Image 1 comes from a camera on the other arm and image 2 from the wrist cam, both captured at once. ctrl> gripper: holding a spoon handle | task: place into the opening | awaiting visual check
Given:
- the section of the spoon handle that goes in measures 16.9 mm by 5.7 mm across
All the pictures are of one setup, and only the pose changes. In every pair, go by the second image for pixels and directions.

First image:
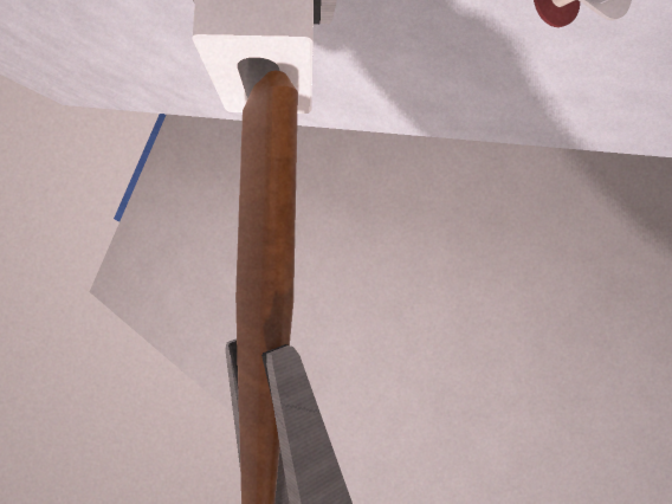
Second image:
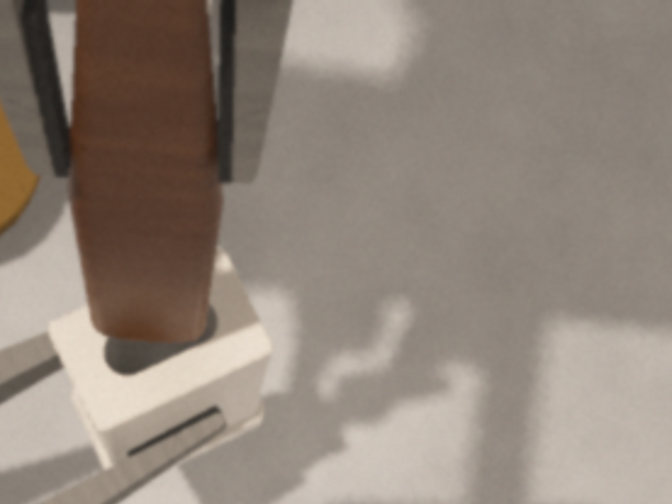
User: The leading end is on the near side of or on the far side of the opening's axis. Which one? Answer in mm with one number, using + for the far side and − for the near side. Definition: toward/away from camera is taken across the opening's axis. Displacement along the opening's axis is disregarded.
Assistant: 1.0
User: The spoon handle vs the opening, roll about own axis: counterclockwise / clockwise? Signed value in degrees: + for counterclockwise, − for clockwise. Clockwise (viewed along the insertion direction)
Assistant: -28.1
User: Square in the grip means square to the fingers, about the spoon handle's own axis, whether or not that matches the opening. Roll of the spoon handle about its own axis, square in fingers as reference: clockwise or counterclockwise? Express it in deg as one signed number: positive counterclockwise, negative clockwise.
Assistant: 0.1
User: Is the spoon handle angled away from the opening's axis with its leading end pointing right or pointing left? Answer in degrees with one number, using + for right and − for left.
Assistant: -2.6
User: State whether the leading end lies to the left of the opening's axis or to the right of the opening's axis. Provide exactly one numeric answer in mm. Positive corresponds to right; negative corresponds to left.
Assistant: -1.7
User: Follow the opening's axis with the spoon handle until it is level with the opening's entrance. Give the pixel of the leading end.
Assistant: (148, 331)

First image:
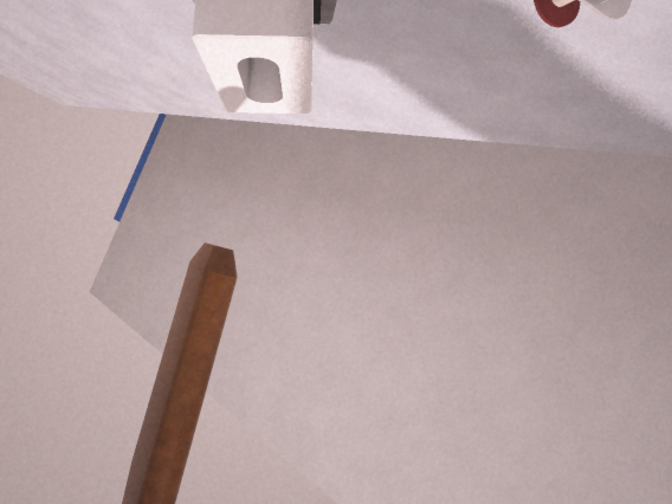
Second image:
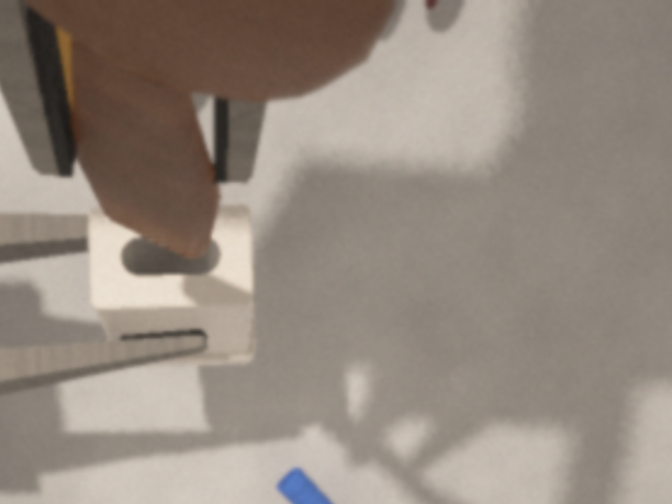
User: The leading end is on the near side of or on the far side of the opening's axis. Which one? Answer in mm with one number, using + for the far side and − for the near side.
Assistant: -6.1
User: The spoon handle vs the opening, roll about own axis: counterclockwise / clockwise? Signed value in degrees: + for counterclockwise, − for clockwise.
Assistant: -26.6
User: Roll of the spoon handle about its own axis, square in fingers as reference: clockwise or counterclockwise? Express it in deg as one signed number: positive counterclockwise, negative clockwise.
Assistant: -23.1
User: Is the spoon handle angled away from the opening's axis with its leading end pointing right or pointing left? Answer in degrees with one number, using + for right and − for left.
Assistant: -0.4
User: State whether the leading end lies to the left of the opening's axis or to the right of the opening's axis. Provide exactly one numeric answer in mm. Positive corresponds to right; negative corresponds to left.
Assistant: -1.3
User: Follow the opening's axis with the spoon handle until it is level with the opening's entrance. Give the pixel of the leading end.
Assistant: (169, 289)

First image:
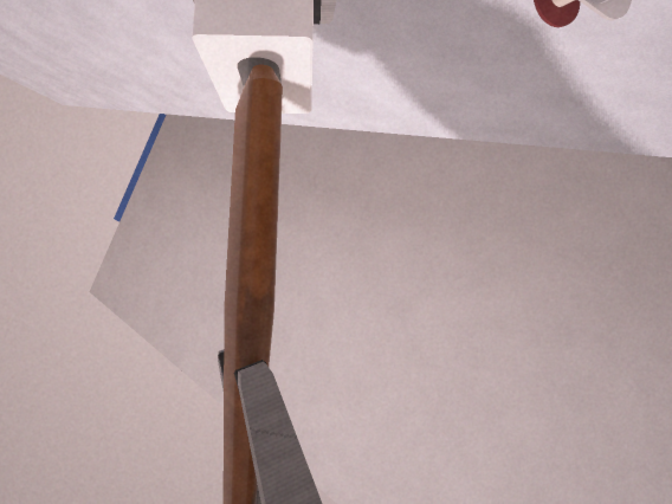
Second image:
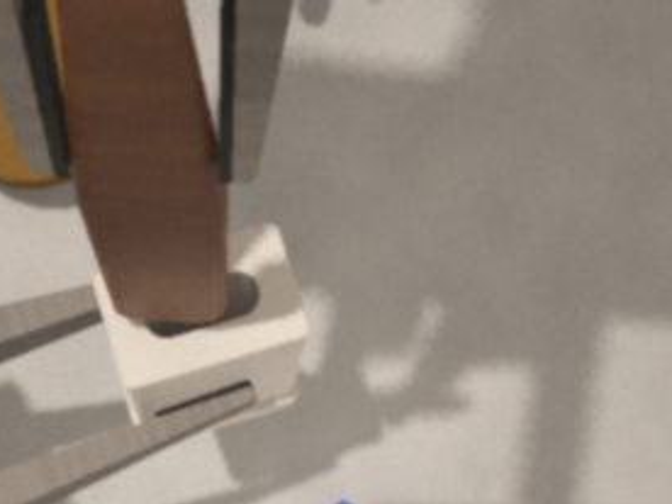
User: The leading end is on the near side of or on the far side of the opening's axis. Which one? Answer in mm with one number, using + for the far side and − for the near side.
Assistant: -0.9
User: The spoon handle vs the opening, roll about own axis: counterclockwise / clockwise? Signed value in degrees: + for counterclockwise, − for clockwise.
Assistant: -19.2
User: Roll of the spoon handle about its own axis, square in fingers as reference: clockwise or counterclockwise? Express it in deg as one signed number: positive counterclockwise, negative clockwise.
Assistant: 0.0
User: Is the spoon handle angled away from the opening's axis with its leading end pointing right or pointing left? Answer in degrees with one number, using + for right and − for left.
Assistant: 0.0
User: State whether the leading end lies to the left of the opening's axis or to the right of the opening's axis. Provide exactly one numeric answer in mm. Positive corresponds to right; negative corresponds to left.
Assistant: -4.8
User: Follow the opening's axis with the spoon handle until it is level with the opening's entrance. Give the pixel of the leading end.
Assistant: (170, 313)

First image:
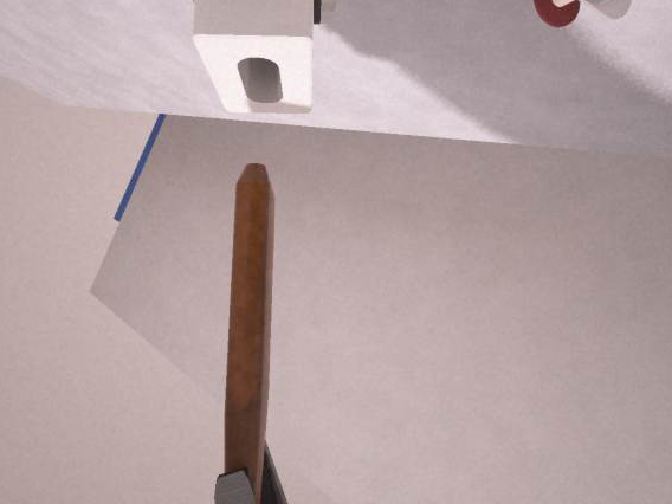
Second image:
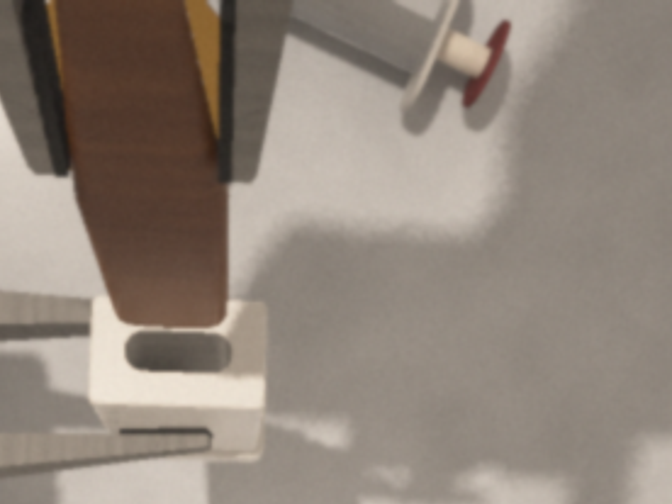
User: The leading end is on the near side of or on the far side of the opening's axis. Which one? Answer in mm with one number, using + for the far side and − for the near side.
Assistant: 0.0
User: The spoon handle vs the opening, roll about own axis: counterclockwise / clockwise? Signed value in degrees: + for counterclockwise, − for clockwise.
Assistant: 0.0
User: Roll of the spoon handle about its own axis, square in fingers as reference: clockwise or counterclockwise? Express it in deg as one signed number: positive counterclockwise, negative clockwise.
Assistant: 0.0
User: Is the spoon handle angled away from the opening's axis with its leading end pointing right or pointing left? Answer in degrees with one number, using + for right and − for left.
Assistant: 0.0
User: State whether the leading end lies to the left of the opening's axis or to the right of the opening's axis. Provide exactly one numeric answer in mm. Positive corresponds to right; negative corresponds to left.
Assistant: 0.0
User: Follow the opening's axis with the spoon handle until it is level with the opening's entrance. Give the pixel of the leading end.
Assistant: (178, 351)

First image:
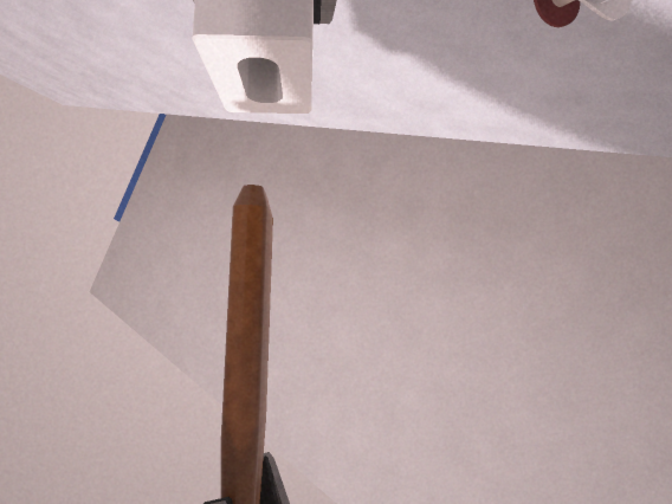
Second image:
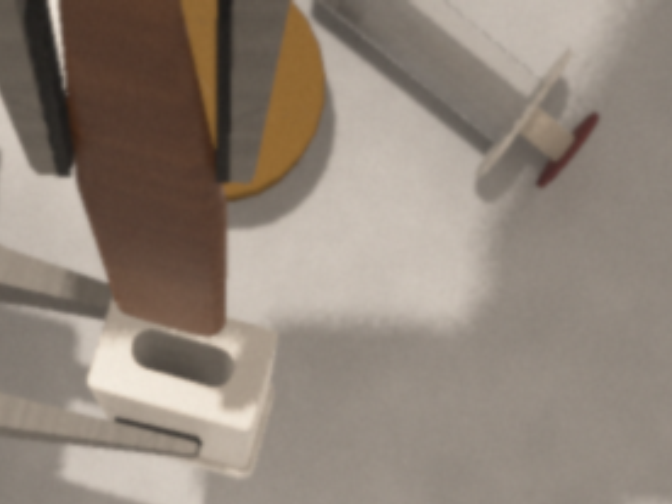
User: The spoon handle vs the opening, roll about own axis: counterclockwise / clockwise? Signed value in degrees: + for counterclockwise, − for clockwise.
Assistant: 0.0
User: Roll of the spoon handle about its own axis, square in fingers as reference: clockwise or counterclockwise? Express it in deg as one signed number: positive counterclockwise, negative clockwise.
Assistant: -13.9
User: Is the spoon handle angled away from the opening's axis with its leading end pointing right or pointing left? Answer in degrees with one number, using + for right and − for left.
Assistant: 0.0
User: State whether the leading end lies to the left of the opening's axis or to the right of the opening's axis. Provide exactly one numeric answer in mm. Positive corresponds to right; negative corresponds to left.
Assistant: -0.6
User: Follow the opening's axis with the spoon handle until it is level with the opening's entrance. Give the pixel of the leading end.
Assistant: (179, 358)

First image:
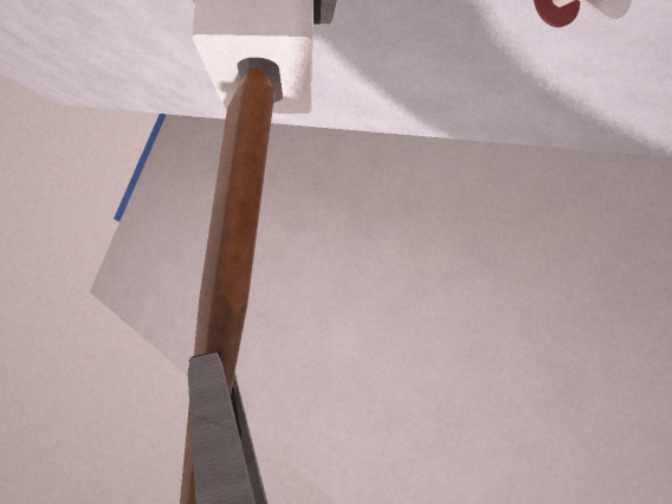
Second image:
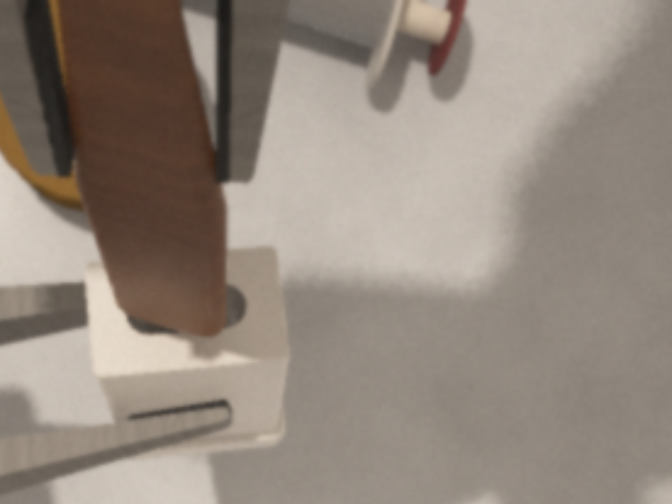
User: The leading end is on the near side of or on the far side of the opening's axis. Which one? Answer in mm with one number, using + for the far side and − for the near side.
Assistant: -1.4
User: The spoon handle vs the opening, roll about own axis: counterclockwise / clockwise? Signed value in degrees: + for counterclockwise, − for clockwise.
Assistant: -22.5
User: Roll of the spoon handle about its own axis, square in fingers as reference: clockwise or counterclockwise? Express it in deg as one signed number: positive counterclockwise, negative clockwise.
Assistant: -14.7
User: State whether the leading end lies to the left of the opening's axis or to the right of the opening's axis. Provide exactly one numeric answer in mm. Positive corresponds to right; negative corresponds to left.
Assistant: -2.3
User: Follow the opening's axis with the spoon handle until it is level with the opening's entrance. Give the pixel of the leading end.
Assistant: (172, 319)
